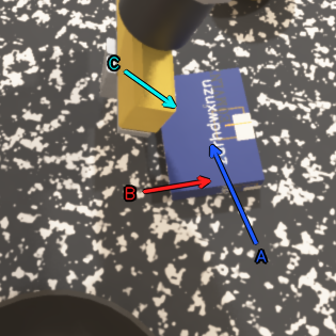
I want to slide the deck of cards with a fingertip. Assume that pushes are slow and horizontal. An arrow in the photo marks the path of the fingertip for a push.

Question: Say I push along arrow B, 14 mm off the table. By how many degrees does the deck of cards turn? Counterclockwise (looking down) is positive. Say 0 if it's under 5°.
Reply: 31

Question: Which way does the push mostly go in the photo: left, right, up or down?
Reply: right

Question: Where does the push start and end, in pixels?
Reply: From (144, 191) to (208, 180)
